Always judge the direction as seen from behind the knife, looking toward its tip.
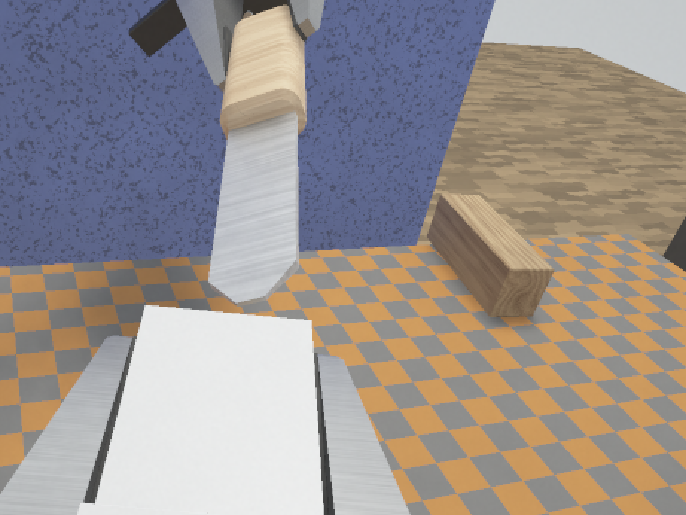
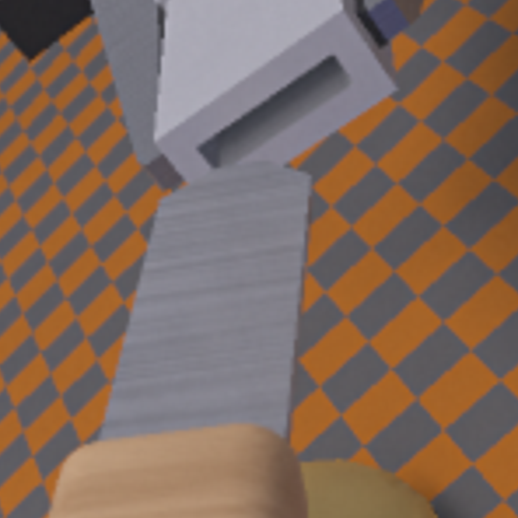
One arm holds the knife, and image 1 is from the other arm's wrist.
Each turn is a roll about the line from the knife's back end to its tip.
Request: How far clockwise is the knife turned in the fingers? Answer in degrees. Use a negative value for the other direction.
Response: -17
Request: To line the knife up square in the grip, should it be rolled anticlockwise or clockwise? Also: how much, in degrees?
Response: 17° clockwise
